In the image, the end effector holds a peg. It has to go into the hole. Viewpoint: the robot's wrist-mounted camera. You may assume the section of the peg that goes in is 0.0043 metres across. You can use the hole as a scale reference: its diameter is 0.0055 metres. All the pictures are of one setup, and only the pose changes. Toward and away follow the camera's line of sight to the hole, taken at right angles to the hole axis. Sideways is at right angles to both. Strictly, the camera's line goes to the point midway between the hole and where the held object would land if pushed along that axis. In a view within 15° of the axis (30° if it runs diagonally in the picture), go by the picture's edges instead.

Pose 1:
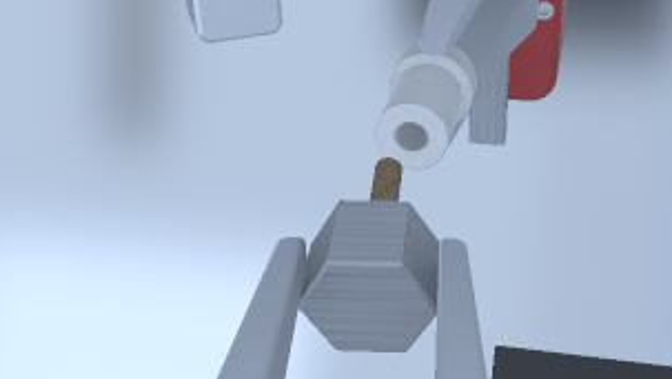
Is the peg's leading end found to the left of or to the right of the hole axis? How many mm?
1 mm left
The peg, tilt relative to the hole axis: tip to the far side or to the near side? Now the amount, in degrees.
2° to the near side
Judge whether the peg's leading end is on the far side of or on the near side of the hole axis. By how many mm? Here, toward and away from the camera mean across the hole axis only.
0 mm

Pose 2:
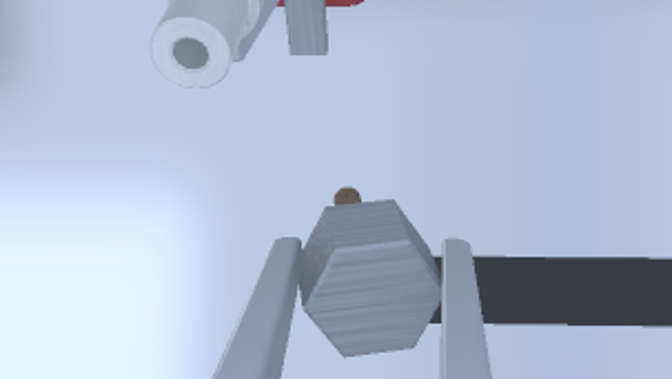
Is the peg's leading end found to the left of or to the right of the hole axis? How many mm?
30 mm right
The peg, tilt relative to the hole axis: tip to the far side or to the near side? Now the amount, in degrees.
16° to the far side
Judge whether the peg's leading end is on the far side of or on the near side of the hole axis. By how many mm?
13 mm to the far side

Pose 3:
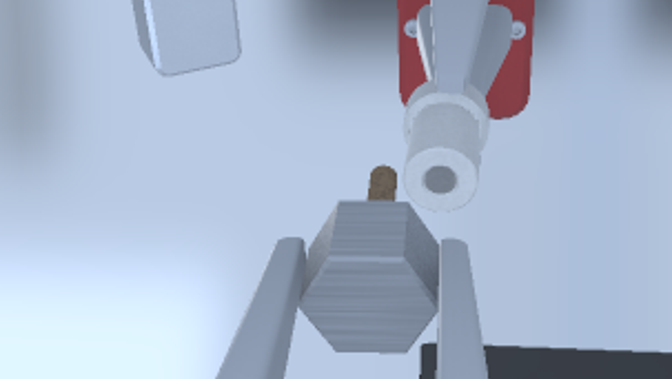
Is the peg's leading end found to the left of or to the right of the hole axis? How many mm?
9 mm left
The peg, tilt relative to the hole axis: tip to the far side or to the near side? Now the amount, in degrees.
1° to the near side
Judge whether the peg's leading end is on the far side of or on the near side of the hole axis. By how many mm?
3 mm to the near side

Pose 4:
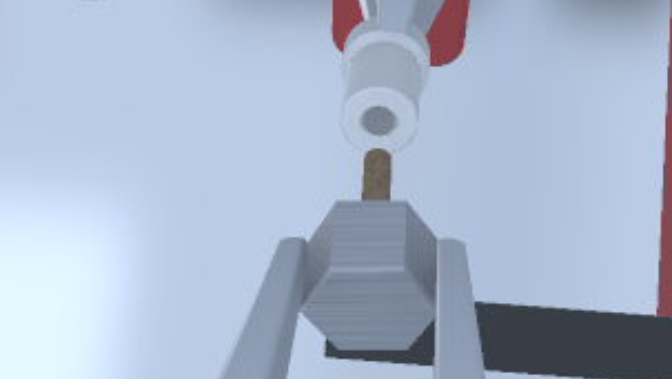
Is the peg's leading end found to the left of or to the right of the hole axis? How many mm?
0 mm
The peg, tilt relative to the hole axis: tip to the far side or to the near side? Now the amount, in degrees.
6° to the near side
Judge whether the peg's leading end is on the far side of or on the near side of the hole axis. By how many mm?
3 mm to the far side

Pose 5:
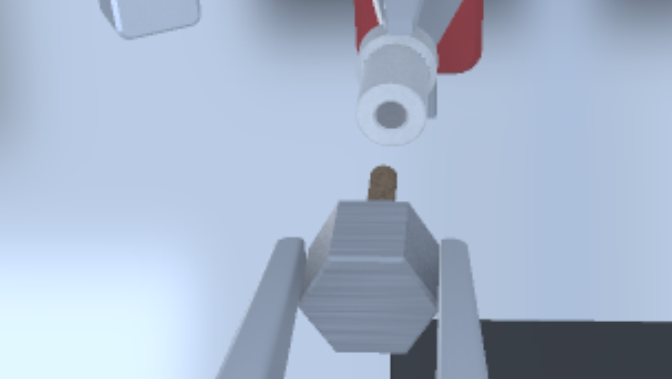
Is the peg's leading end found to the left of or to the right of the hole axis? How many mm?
0 mm
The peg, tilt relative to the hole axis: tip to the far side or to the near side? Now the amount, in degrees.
0°
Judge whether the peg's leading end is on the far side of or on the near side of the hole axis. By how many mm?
0 mm

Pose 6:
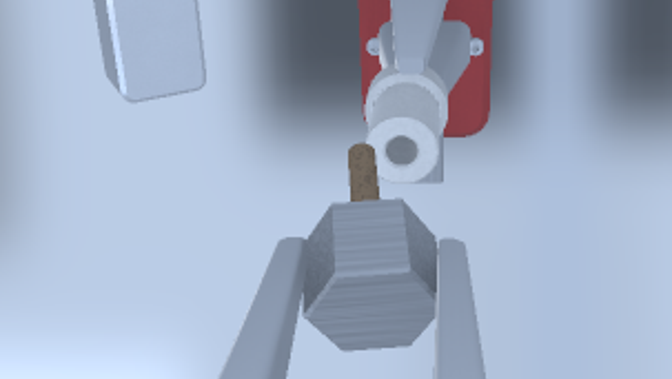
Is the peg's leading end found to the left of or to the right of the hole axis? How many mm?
6 mm left
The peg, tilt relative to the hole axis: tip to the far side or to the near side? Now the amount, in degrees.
16° to the near side
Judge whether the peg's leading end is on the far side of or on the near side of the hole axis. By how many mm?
5 mm to the near side

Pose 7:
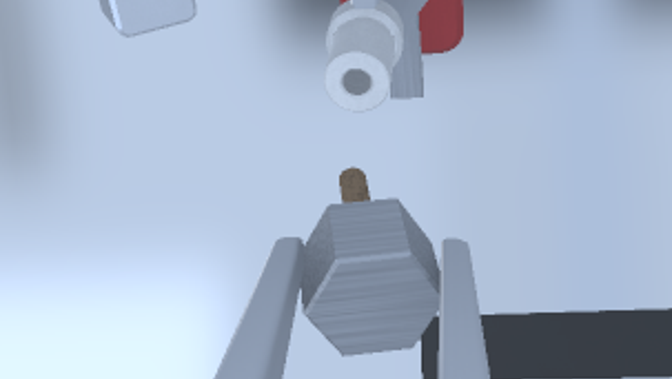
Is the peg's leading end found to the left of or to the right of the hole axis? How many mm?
2 mm right
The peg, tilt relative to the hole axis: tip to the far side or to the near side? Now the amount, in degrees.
3° to the far side
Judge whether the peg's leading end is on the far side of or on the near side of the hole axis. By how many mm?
1 mm to the near side

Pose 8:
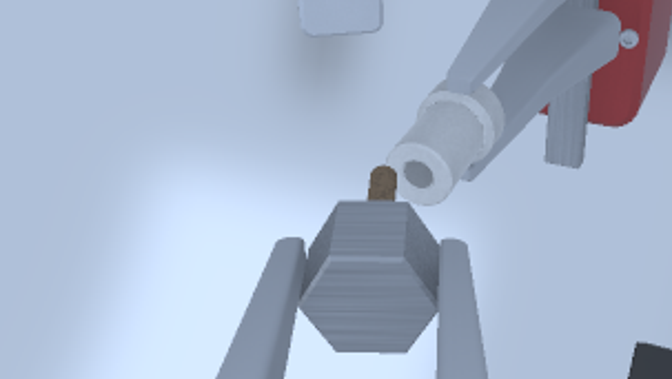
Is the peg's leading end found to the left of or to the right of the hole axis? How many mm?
4 mm left
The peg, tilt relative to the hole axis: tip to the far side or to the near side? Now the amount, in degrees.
12° to the far side
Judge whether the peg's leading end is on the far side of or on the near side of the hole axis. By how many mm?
6 mm to the near side
